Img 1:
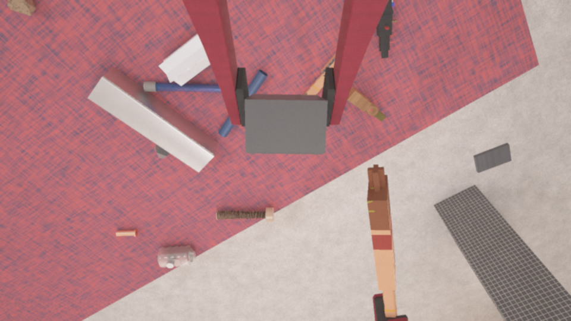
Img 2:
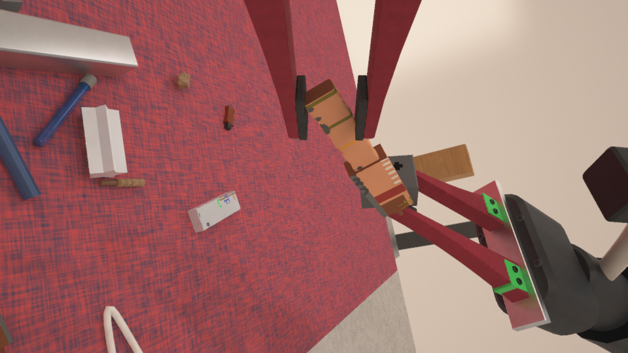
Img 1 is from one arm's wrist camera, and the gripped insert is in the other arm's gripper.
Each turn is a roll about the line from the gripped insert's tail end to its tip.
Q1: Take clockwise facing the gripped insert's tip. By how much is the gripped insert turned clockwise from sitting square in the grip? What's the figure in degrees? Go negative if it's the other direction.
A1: +20.2
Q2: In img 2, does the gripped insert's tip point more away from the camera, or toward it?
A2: away
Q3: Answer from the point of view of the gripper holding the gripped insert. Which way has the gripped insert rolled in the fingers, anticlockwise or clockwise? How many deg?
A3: anticlockwise, 20.2 degrees
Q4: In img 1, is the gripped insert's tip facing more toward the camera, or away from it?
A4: toward
